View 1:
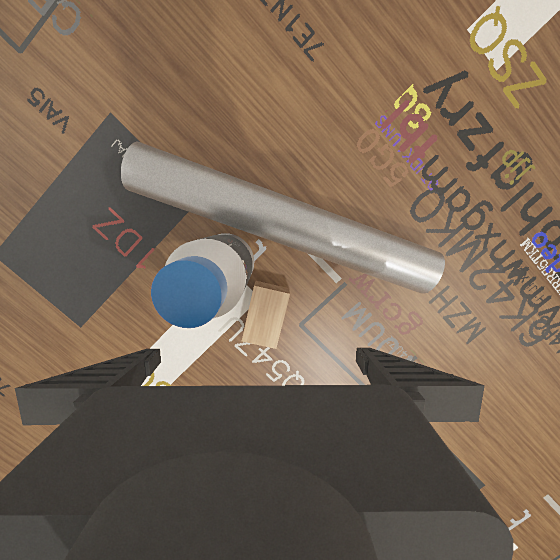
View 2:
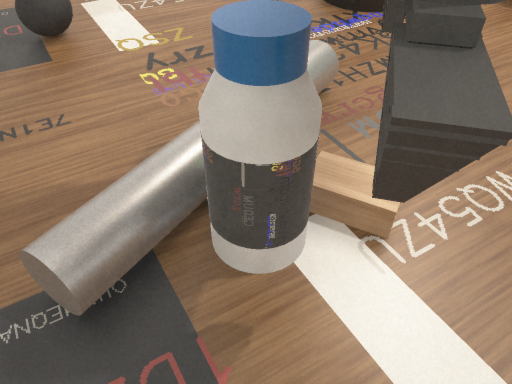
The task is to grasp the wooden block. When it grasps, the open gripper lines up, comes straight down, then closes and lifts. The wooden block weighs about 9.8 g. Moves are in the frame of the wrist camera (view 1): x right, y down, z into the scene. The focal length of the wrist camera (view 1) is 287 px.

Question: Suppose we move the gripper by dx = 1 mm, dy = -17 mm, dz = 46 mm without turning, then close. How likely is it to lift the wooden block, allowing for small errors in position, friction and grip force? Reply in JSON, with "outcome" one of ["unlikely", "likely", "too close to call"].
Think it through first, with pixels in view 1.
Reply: Open fingertips: (189, 313) and (339, 313)
Their height above the table: 12 mm
Way in: clear.
The fingers overlap it by 4 mm from their tips.
Width at the pads: 26 mm
Once gripped, the pads press on it about 10° from head-on.
Weight: about 9.8 g
Center of mass: (265, 314), 2 mm horizontally from the middle of where it's gripped
The pads can hold that.
Answer: {"outcome": "likely"}
